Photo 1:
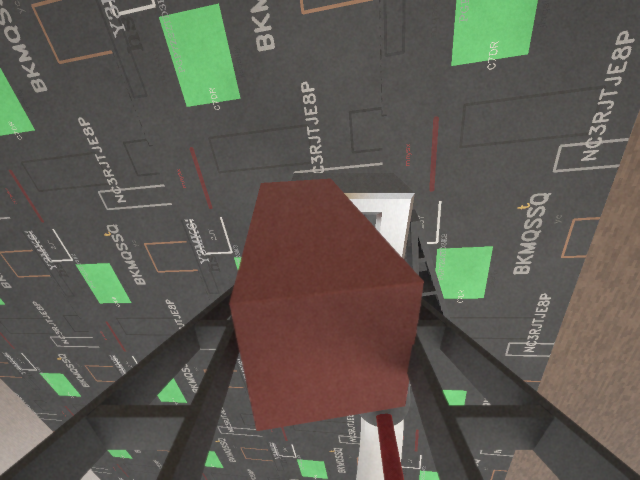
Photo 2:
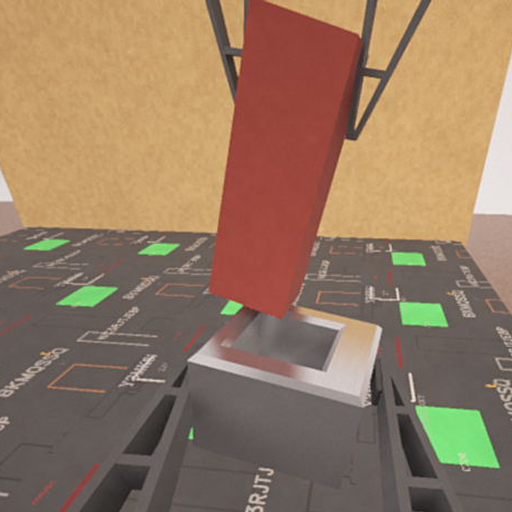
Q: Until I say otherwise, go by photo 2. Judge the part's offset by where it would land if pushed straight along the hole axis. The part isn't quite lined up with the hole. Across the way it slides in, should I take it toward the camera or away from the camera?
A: toward
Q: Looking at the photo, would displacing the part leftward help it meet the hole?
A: No
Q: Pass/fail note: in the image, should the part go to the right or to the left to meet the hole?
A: To the right
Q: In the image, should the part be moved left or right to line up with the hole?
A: Right
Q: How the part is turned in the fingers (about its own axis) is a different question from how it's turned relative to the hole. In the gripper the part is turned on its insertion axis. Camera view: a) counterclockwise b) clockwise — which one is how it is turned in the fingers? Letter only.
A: a
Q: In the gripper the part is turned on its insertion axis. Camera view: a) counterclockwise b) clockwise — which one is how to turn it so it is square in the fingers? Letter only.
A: b
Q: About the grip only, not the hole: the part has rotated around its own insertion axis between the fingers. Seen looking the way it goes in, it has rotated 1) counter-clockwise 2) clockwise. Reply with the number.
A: 1
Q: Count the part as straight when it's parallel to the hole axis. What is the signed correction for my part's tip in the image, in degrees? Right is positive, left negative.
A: 9°
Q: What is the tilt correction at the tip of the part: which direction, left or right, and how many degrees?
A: Right, 9°
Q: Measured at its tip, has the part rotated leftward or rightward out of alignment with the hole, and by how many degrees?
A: Leftward, 9°
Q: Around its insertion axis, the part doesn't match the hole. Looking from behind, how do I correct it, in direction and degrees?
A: Clockwise by 2°
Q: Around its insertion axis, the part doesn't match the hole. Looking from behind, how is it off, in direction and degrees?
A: Counter-clockwise by 2°
